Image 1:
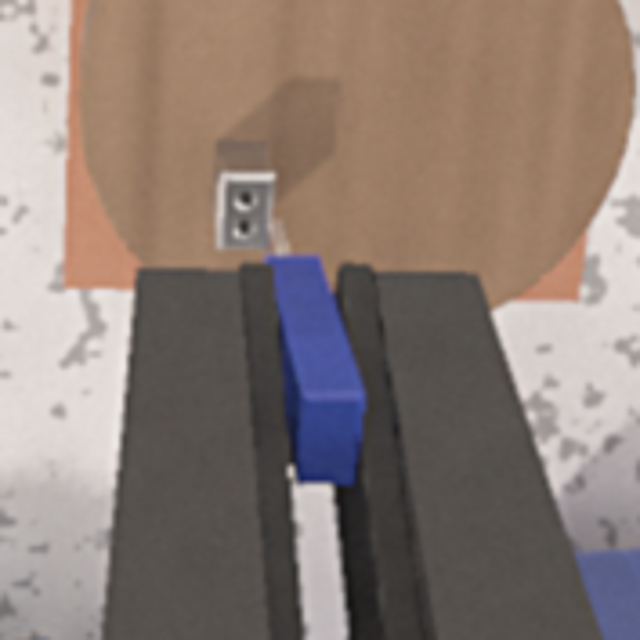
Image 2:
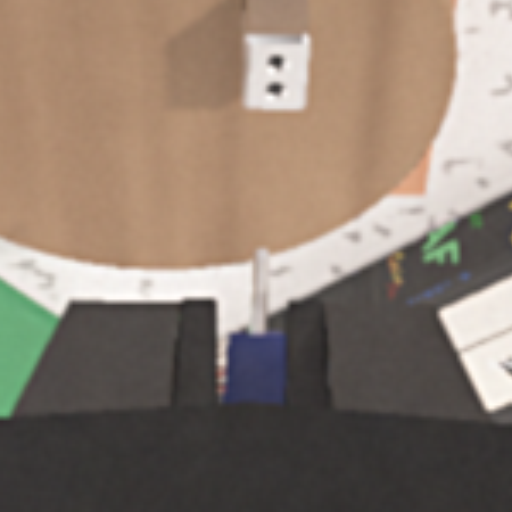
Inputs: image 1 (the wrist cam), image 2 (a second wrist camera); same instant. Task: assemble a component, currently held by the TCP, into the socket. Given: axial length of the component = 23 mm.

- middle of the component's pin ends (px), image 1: [274, 240]
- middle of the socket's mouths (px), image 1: [245, 214]
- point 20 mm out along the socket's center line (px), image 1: [269, 367]
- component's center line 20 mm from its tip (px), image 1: [322, 411]
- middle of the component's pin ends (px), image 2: [261, 265]
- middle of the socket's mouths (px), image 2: [275, 77]
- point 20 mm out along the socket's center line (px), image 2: [276, 317]
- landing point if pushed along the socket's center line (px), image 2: [262, 128]
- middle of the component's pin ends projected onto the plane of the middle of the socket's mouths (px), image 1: [258, 157]

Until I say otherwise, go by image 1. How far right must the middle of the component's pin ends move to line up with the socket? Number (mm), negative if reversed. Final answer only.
-1.8

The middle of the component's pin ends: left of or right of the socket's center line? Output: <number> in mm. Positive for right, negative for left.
1.8

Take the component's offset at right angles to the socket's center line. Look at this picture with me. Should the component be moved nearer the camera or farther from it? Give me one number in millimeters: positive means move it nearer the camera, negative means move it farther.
-4.7 mm

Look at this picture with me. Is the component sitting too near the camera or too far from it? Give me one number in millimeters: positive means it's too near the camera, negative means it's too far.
+4.7 mm

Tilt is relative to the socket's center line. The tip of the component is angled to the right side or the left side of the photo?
It is angled to the left side.

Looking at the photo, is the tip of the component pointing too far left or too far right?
It's pointing too far left.

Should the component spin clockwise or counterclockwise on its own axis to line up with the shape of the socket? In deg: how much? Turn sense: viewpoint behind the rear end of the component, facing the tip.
clockwise, 1°

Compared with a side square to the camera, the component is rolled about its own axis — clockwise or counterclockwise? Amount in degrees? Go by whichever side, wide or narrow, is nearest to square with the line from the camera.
clockwise, 17°
